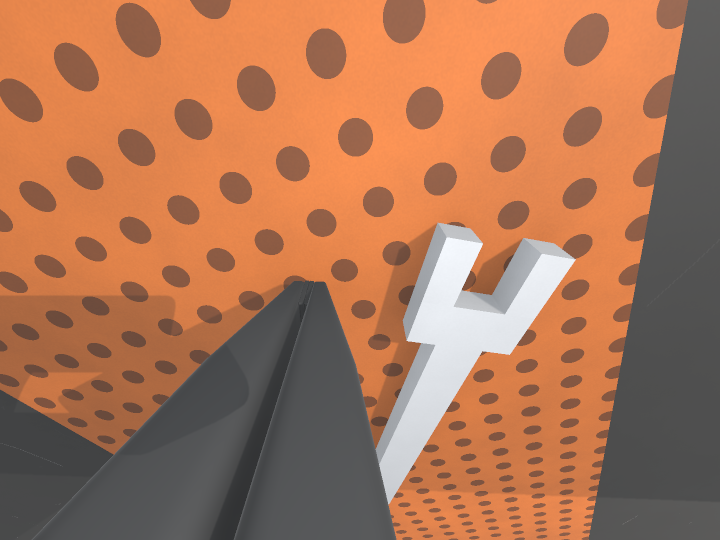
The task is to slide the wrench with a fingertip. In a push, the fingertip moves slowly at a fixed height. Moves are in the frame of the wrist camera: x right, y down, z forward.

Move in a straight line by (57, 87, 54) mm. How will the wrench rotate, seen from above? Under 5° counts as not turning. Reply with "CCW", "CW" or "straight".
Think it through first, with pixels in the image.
The push goes from (311, 297) to (422, 432).
In the image, it goes mostly down.
The center of mass is at (412, 419).
The push's line passes through the center of mass.
Pushing down, through the center of mass, slides it with almost no turn.
Answer: straight

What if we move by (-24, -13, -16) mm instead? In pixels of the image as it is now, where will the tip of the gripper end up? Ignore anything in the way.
(233, 265)

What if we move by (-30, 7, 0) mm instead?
(237, 314)
